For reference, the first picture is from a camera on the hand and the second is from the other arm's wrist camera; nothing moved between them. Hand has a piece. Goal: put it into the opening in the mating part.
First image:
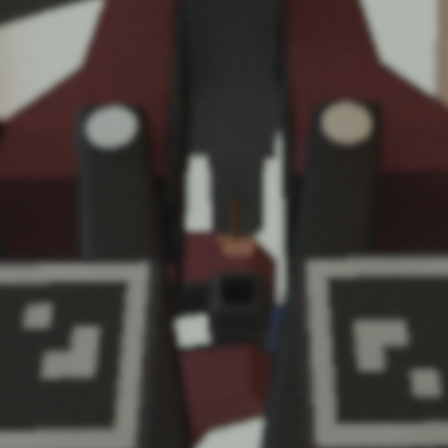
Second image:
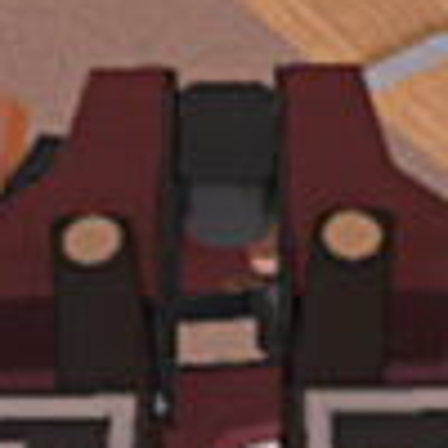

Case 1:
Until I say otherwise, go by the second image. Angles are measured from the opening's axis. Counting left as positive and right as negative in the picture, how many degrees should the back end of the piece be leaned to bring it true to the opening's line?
6.5°
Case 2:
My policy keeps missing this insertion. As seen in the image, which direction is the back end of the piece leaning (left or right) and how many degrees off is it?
Right, 6.5 degrees
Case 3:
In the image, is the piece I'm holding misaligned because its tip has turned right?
No
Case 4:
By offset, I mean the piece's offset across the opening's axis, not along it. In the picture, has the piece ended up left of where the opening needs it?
No
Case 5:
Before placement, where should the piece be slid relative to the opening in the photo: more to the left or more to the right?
It should be slid more to the left.
